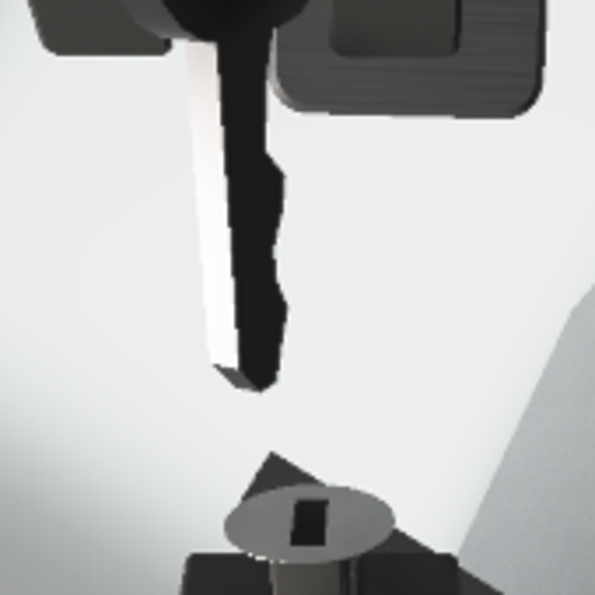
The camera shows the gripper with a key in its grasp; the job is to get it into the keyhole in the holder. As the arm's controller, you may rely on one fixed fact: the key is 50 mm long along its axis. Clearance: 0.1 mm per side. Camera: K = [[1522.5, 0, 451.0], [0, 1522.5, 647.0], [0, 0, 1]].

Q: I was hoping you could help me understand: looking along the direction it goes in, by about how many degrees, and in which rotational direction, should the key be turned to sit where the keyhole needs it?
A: 28° counterclockwise
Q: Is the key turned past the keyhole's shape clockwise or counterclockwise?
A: clockwise
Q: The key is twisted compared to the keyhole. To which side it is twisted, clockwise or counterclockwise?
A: Clockwise
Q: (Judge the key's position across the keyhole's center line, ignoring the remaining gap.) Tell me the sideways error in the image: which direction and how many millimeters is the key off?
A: Left, 3.5 mm
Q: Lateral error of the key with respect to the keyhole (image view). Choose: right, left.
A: Left
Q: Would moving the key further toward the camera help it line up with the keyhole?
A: Yes
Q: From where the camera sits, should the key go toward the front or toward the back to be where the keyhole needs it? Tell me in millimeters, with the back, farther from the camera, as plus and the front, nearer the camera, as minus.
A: -1.2 mm
